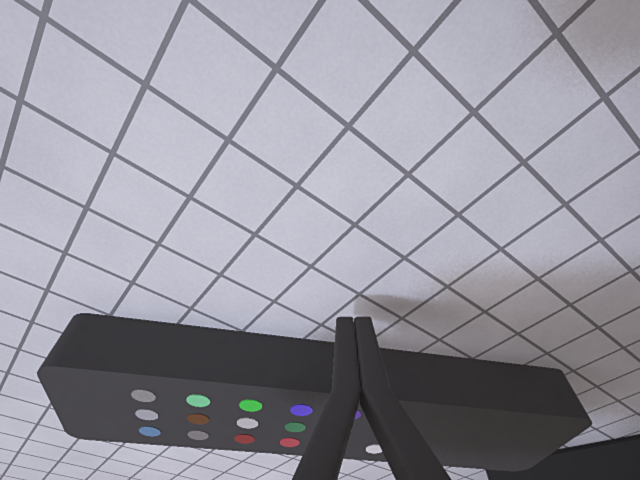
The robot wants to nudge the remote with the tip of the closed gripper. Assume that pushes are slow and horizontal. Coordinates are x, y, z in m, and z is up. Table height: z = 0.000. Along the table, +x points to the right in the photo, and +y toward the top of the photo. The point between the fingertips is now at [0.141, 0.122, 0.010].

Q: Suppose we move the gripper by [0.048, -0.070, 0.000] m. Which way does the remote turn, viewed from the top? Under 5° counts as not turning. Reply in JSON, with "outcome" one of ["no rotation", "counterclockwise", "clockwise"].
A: {"outcome": "clockwise"}

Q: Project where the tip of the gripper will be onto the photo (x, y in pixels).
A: [461, 434]

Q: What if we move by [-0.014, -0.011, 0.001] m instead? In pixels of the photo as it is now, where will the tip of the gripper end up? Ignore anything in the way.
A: [303, 354]

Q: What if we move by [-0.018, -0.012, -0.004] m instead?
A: [292, 341]
